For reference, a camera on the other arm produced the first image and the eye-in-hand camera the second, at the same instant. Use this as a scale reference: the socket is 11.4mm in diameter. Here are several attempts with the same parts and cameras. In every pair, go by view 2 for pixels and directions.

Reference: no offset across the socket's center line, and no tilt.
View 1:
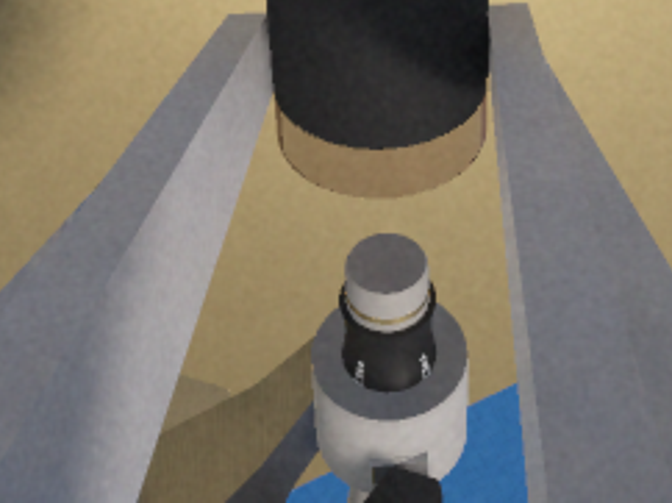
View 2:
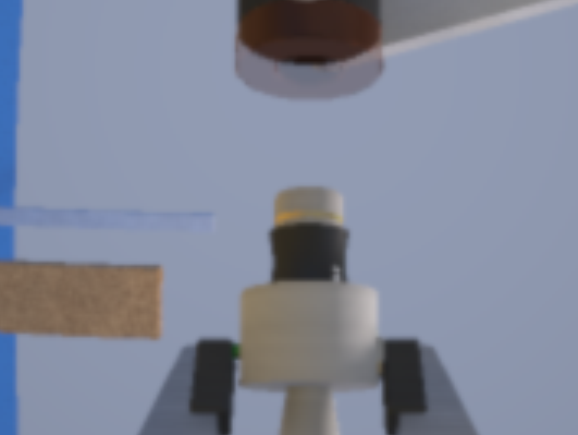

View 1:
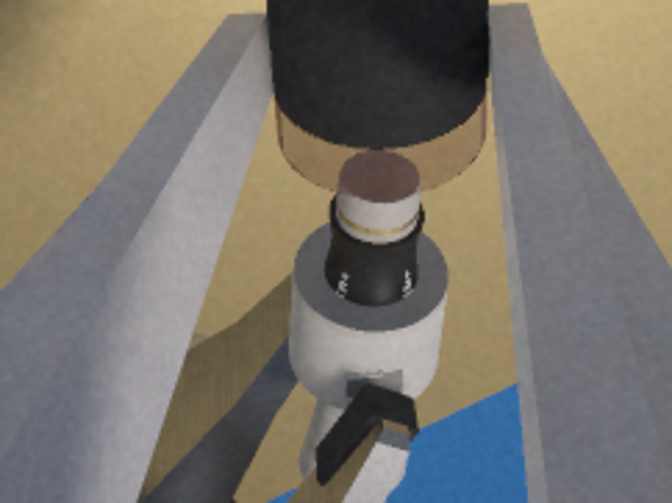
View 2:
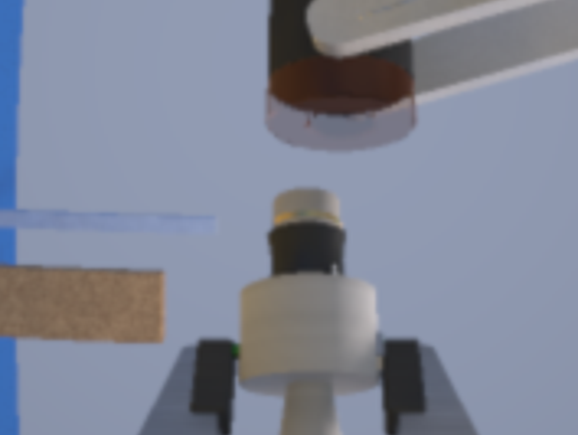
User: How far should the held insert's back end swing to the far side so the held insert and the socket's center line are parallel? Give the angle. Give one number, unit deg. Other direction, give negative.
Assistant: 6
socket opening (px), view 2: [341, 126]
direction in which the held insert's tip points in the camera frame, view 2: [-0.02, -0.85, 0.53]
